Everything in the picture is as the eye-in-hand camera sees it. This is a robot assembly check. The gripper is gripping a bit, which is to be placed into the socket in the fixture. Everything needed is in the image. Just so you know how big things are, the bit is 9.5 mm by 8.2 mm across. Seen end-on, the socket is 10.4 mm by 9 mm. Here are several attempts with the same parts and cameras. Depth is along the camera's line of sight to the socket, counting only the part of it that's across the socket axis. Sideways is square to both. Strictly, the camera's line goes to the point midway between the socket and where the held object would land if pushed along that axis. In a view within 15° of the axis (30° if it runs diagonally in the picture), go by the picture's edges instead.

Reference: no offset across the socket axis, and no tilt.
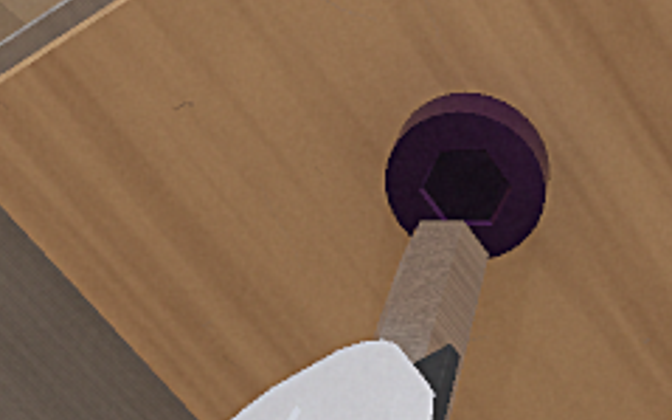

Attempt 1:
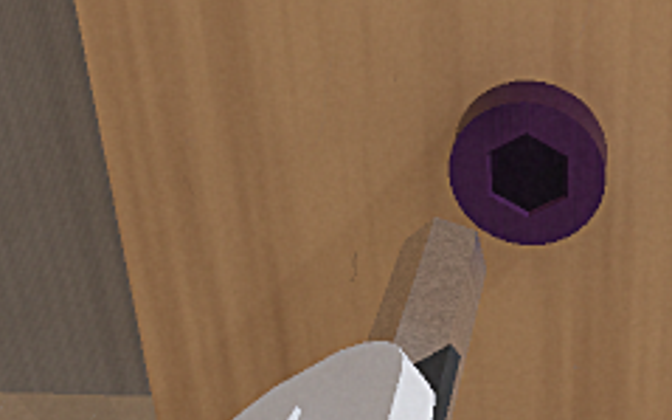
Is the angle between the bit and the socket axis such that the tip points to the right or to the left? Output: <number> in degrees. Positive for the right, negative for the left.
+1
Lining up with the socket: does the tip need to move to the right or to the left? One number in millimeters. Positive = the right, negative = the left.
+7.3
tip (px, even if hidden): (446, 253)

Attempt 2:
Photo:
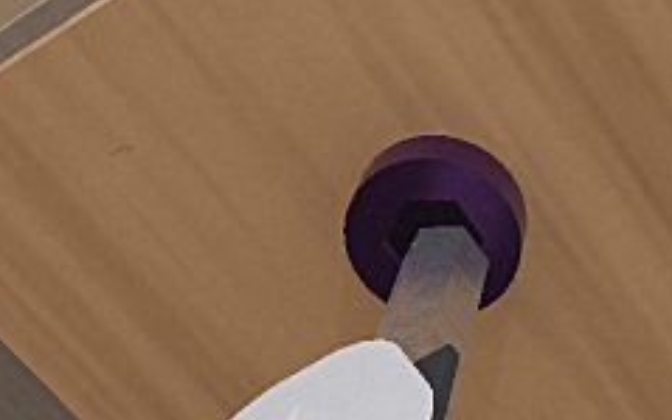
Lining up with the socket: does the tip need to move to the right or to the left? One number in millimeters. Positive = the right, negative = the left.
-2.0
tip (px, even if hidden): (446, 259)

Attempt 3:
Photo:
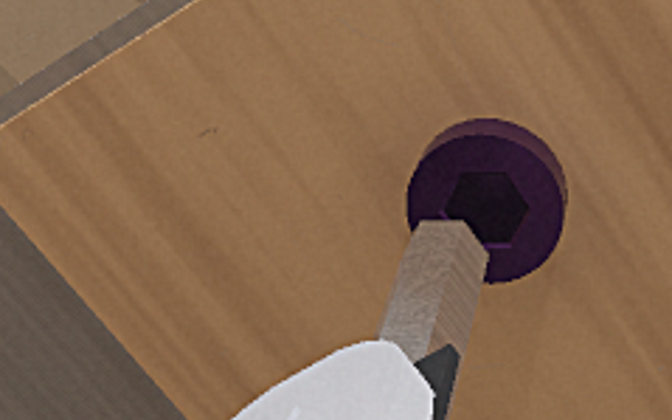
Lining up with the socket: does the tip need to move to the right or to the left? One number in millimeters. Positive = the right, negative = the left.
+2.7
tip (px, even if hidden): (446, 253)

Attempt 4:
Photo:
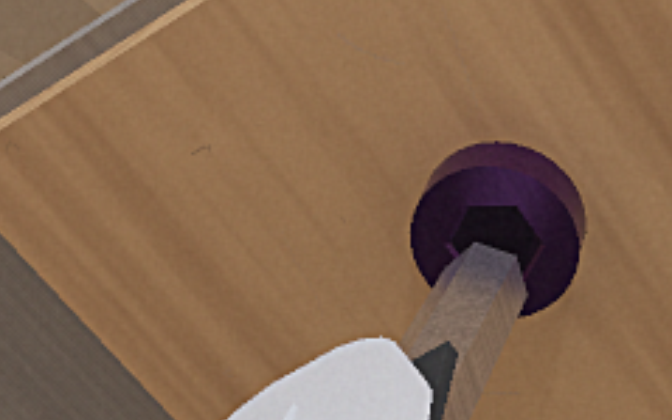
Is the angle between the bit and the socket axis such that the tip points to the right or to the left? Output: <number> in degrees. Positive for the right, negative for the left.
+4
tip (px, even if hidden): (487, 279)
